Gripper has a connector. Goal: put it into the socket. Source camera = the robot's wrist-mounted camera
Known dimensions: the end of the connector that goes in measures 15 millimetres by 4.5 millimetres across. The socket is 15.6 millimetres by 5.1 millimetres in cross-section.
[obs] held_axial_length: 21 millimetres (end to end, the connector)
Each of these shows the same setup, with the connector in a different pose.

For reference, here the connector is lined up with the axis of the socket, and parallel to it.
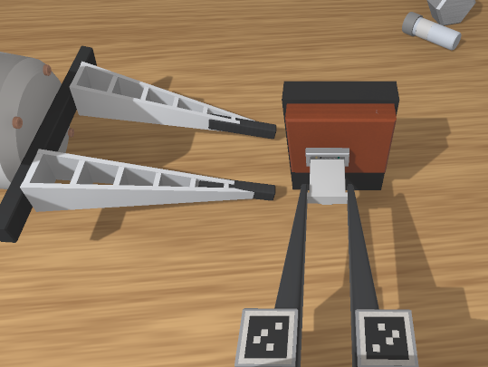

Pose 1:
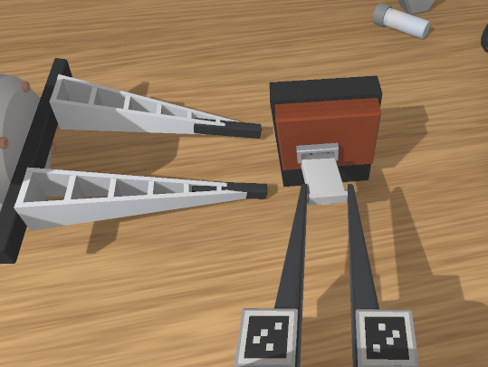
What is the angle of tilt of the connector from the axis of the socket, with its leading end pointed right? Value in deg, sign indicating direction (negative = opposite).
-7
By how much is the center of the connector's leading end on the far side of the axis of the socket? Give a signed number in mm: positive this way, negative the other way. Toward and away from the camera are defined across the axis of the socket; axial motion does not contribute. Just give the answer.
-5
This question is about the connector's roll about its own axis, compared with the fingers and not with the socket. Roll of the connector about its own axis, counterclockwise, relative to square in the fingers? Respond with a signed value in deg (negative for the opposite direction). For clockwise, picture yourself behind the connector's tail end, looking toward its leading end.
-11
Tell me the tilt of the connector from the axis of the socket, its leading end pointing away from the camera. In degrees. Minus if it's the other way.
-2

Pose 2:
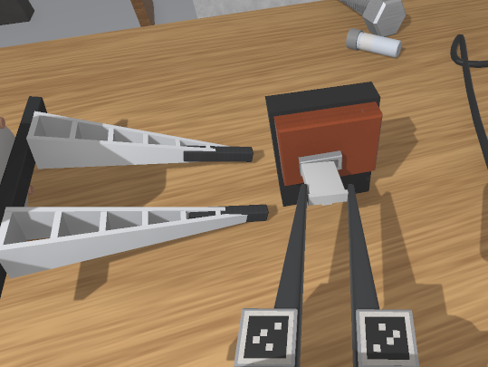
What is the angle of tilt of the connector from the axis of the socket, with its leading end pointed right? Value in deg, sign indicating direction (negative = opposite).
-1
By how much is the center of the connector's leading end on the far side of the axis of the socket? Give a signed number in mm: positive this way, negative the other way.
-1
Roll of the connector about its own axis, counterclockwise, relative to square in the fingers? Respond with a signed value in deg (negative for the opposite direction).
-6
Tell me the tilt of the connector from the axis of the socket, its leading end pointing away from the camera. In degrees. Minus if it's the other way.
1

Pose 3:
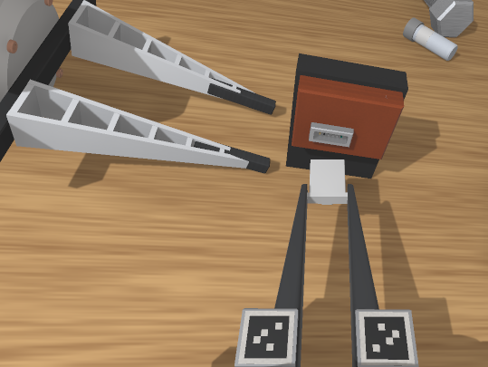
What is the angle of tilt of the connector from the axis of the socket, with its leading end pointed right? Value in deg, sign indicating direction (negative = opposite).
-3
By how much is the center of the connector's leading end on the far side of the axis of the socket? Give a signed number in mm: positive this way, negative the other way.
4
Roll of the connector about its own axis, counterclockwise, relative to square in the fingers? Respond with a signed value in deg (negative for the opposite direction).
0
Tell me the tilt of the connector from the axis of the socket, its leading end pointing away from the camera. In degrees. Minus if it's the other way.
0

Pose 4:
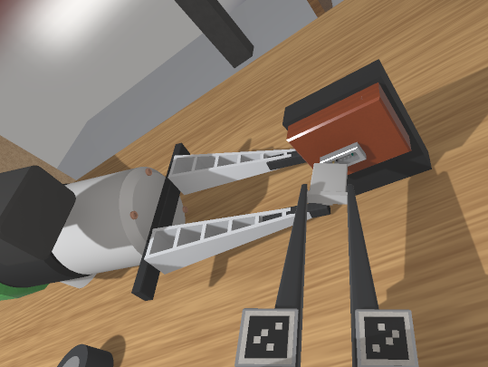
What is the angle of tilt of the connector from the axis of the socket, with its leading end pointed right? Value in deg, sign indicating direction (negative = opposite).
3
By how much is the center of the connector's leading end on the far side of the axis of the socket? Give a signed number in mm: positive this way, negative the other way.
1
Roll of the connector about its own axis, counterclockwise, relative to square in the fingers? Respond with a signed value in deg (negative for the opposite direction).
2
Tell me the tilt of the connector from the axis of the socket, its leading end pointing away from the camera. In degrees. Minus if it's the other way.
7
